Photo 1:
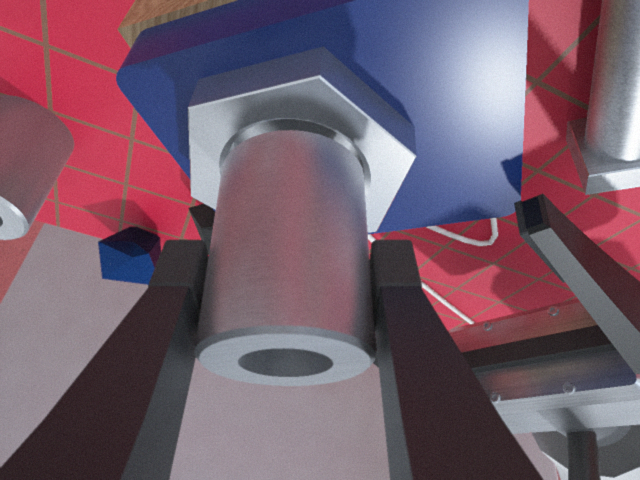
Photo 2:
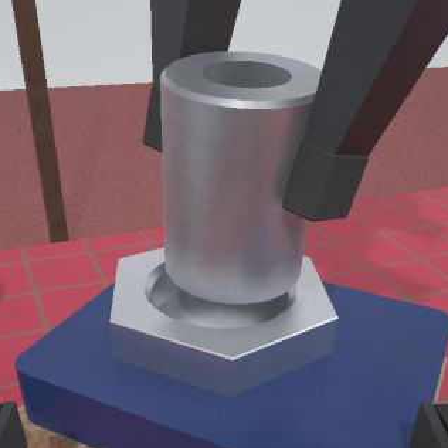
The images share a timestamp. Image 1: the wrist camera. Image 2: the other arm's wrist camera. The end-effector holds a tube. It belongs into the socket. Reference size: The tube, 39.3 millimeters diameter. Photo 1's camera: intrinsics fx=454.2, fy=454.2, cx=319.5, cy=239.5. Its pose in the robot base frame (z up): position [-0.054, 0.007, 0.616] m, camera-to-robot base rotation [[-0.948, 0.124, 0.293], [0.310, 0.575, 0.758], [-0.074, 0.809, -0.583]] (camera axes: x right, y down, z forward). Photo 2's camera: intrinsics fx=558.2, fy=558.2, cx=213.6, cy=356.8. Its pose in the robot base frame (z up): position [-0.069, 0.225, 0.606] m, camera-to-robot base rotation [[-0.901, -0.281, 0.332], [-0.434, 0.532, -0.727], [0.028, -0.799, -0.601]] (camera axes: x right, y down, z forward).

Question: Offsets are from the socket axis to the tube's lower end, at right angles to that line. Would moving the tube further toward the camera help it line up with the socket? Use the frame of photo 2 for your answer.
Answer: Yes

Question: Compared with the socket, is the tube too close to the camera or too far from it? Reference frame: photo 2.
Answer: Too far

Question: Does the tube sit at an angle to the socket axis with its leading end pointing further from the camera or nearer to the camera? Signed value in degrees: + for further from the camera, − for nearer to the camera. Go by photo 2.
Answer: +6

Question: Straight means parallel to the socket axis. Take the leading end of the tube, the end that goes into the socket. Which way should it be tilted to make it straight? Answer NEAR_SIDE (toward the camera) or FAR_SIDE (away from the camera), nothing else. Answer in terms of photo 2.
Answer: NEAR_SIDE

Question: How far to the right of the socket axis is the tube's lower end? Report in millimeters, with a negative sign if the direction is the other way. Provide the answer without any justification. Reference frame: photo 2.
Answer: +3

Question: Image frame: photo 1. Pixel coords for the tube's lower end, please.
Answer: [293, 182]

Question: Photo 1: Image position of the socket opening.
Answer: [294, 178]

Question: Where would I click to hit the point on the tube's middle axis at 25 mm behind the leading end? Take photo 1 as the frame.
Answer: [290, 260]

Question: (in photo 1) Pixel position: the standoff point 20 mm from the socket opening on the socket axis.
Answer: [286, 233]

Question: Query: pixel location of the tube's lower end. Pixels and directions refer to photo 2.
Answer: [232, 263]

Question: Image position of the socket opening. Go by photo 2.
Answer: [220, 285]

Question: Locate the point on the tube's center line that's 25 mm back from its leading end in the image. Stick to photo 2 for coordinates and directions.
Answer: [238, 181]

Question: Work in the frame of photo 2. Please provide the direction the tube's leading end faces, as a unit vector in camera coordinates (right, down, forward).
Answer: [-0.04, 0.74, 0.68]

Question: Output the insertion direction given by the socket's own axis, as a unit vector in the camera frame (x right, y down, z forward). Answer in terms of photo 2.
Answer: [-0.03, 0.80, 0.60]

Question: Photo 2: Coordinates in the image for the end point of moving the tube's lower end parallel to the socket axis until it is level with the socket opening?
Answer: [232, 280]

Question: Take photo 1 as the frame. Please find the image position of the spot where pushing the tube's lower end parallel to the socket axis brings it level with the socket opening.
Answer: [295, 167]
